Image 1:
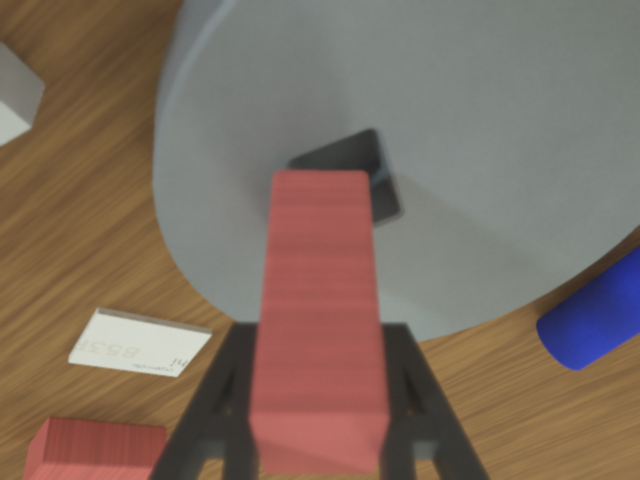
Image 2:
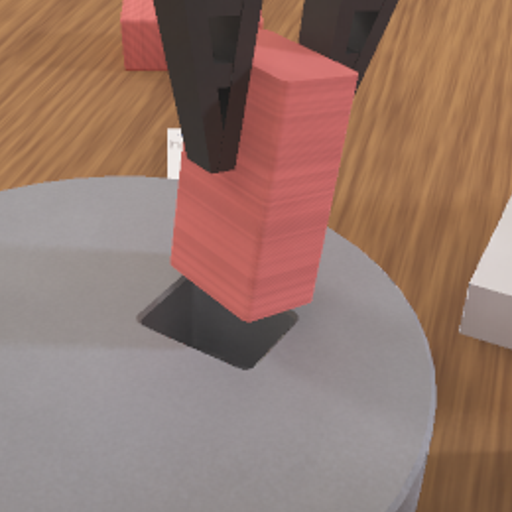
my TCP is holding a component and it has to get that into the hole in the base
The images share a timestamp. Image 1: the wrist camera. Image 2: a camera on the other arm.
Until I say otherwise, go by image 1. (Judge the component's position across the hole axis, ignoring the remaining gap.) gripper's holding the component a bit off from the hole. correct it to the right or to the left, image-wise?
to the right

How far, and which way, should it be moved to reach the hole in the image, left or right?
6.4 mm right

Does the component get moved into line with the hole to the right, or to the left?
right

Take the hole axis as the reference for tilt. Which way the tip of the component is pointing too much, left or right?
It points too much to the right.

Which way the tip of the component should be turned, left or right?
It should be turned to the left.

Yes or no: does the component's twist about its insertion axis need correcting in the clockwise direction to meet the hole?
No

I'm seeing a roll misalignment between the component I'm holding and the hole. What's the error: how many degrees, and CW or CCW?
18° CW

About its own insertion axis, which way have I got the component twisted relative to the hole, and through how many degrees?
Clockwise, through 18 degrees.
